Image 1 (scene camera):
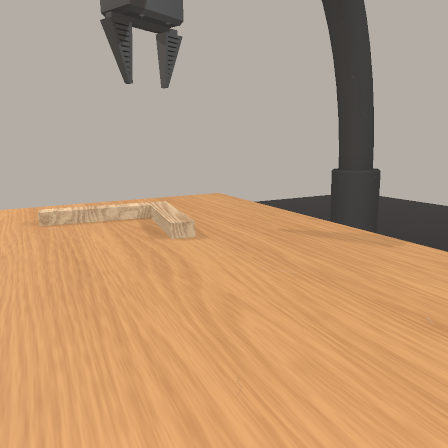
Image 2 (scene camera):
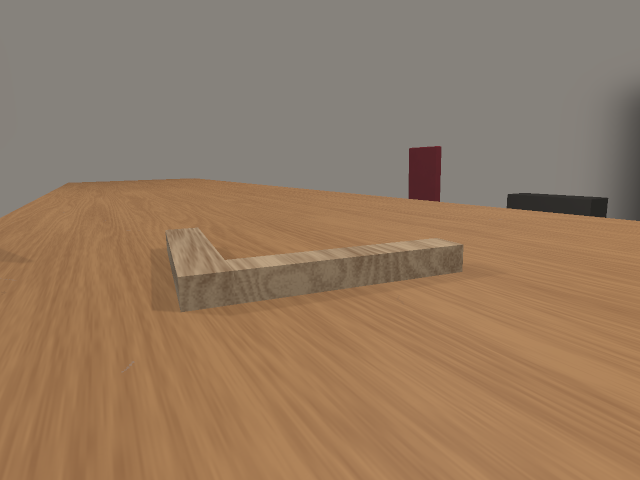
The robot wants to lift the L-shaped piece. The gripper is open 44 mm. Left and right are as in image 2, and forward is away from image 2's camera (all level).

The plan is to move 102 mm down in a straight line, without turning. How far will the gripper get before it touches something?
All the way
